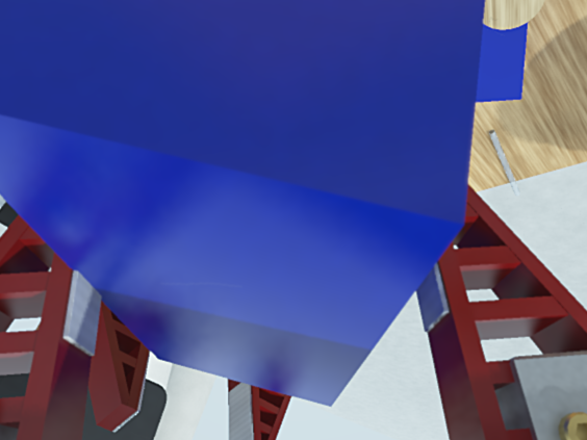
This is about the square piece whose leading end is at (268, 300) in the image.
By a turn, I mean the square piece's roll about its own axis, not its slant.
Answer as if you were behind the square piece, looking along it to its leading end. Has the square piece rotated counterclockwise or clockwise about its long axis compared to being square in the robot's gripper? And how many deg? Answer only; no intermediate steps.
19 degrees clockwise
